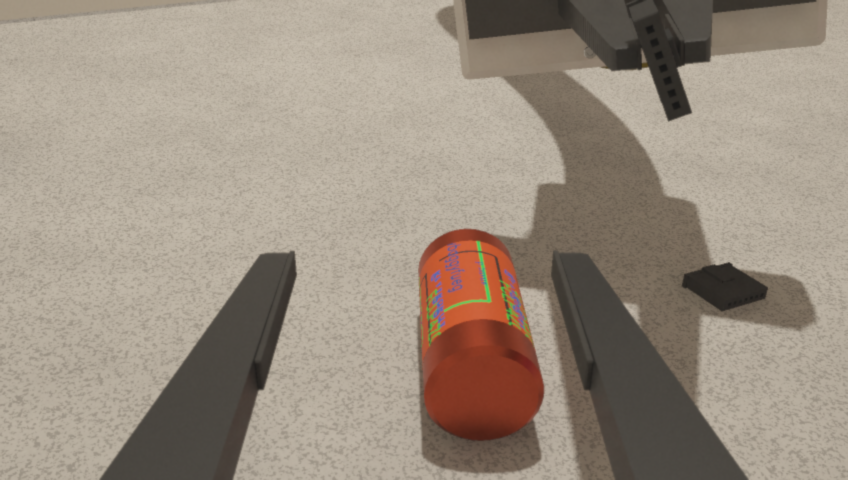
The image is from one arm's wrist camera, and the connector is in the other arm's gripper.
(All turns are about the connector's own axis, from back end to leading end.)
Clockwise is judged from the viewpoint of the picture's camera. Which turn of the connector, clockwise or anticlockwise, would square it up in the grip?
clockwise
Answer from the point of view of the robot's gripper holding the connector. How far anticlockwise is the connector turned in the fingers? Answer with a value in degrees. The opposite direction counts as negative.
-17
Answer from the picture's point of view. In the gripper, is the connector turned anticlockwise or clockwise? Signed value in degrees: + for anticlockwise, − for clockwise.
17
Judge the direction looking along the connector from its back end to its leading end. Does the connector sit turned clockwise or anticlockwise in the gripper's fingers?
clockwise
